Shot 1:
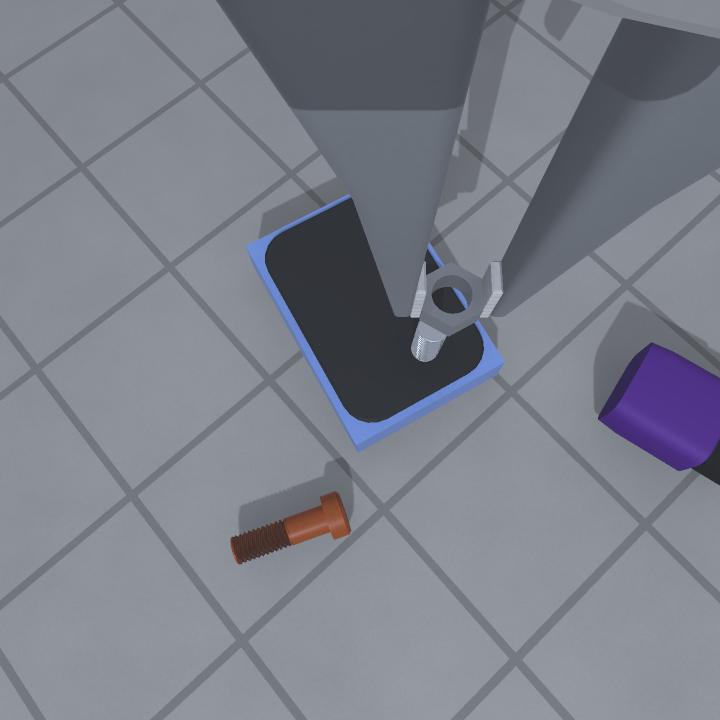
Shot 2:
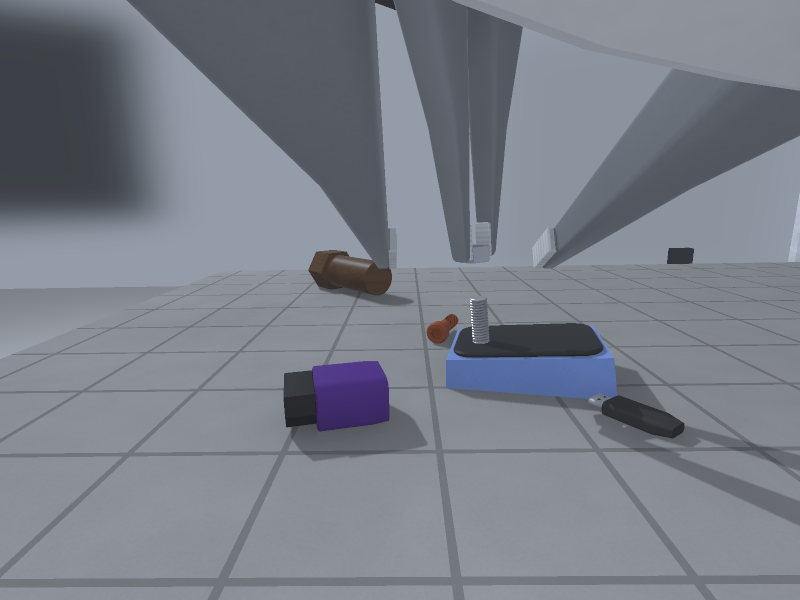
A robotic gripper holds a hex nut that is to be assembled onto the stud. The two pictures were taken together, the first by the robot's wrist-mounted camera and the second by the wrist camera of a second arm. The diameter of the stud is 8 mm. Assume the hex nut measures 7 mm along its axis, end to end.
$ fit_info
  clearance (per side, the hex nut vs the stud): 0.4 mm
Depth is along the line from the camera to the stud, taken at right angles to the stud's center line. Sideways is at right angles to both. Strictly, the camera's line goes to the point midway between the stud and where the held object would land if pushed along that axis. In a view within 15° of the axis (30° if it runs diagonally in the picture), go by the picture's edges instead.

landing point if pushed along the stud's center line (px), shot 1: (438, 327)
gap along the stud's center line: 16.8 mm

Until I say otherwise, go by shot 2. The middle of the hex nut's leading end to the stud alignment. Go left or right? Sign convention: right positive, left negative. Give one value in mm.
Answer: 0.6
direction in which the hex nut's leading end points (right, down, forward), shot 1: [0.00, 0.26, 0.97]
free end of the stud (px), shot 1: (433, 327)
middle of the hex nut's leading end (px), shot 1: (447, 305)
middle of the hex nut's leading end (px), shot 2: (474, 261)
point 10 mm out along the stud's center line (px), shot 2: (477, 275)
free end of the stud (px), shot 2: (478, 297)

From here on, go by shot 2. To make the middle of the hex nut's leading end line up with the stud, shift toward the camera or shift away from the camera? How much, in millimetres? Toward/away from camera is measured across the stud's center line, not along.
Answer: away, 0.8 mm

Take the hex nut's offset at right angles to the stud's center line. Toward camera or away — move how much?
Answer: 0.8 mm away from the camera.
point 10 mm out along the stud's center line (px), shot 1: (439, 314)
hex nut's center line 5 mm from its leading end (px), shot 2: (474, 250)
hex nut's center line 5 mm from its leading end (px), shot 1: (450, 297)
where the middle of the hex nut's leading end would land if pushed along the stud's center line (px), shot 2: (477, 298)

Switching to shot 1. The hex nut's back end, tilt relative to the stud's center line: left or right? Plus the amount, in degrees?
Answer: left, 1°
